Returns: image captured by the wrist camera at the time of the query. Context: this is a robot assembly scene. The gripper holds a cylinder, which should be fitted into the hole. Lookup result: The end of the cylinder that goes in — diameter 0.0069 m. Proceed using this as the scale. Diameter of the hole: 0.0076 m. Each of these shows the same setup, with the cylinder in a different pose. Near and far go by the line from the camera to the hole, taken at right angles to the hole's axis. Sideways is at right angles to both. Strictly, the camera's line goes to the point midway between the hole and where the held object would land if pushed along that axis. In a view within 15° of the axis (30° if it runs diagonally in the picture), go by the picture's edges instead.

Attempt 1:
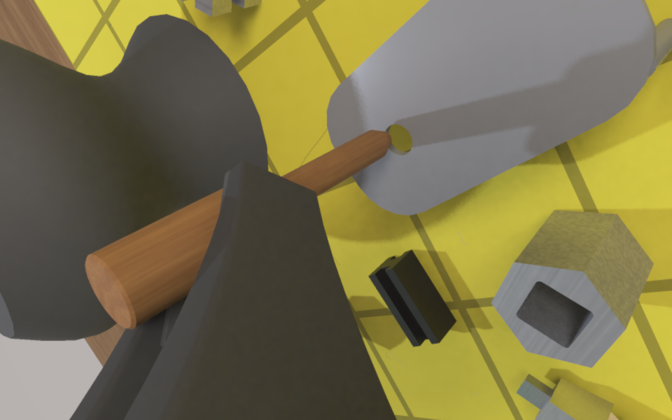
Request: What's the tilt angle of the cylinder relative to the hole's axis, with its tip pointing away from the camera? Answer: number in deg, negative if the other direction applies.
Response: -1

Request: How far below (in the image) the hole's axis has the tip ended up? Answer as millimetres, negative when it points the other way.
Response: -1.9

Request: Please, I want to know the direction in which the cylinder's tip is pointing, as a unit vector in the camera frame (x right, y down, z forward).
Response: [0.65, -0.42, 0.64]

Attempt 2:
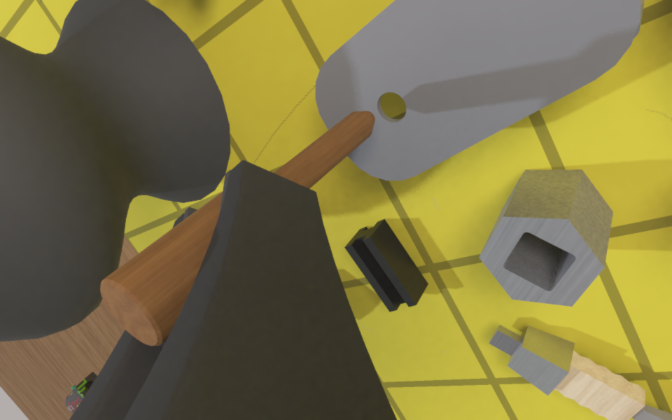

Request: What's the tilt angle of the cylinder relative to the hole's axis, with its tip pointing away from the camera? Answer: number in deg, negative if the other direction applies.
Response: -7

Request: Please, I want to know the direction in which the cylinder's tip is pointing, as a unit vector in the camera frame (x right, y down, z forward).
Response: [0.55, -0.53, 0.64]

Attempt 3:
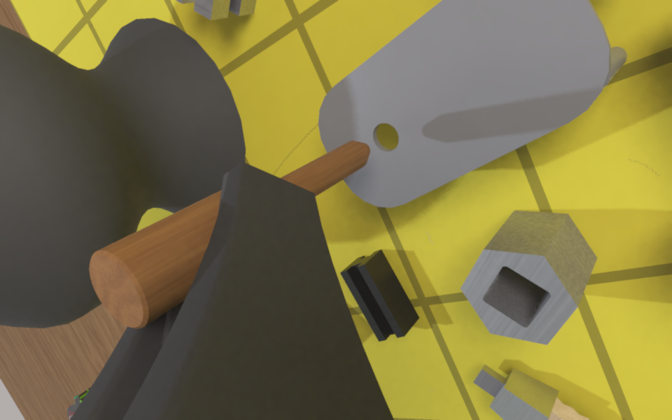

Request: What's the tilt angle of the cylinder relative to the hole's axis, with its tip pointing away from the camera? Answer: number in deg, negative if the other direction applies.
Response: 0

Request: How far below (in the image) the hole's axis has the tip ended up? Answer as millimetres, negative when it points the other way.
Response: 0.0

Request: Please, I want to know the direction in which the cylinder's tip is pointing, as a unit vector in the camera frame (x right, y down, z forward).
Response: [0.55, -0.38, 0.74]

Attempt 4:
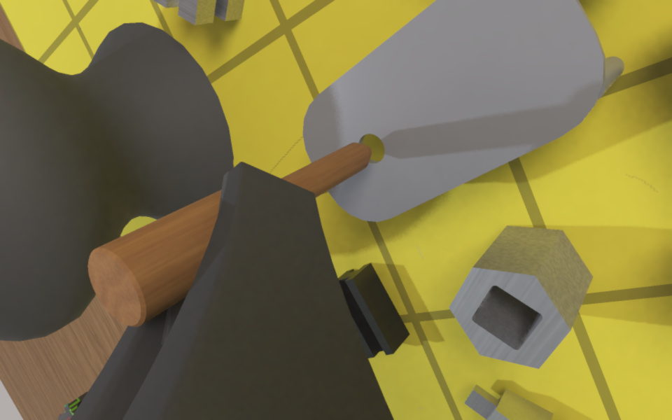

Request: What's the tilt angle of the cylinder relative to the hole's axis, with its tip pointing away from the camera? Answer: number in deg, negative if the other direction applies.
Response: 0

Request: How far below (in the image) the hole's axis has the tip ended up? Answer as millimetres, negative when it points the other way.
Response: -0.1

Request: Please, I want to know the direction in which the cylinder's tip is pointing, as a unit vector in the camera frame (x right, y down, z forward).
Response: [0.56, -0.37, 0.74]

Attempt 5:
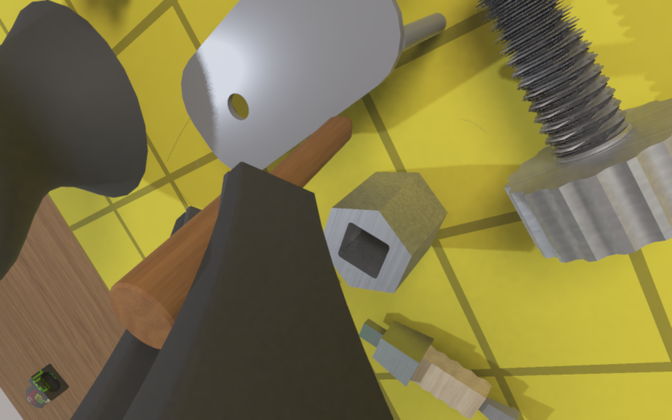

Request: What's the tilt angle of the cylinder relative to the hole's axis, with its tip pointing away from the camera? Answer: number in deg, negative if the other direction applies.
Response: 1

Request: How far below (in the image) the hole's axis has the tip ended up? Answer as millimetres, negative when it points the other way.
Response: 15.8

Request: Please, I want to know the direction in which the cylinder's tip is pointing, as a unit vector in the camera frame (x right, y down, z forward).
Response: [0.44, -0.53, 0.73]

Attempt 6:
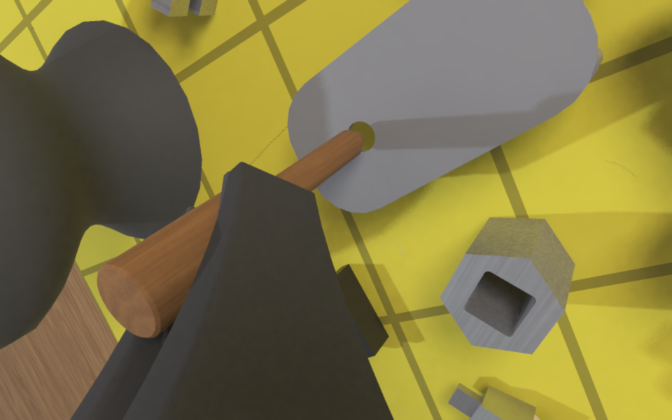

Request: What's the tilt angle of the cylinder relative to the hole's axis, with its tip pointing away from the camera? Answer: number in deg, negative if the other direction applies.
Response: -7

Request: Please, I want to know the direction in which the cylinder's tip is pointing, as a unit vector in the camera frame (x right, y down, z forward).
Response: [0.51, -0.44, 0.74]

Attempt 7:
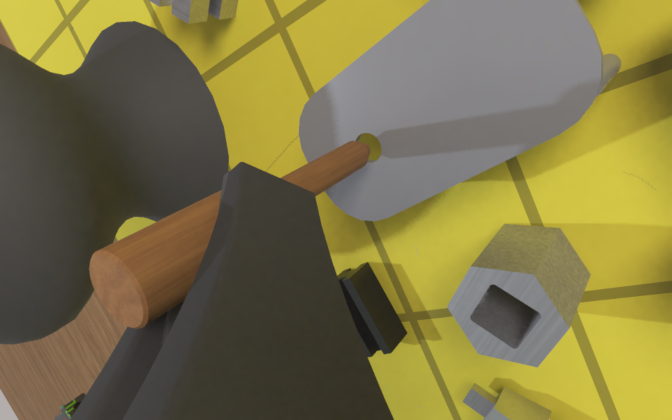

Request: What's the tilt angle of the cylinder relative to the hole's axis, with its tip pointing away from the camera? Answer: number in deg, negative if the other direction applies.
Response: 0

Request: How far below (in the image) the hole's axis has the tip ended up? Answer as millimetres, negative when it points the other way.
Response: -0.1

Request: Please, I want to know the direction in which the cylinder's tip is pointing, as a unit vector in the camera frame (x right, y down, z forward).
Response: [0.55, -0.38, 0.74]

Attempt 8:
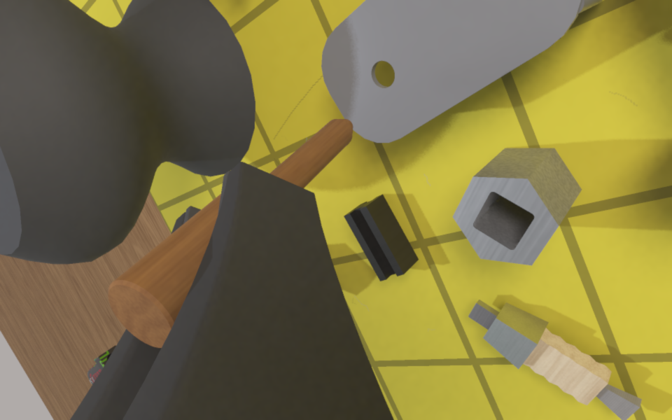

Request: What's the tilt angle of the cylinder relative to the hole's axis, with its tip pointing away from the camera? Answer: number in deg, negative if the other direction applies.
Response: 4

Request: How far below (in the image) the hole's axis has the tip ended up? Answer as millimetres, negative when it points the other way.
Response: 8.1

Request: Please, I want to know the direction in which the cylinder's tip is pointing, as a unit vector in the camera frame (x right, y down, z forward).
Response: [0.44, -0.52, 0.73]
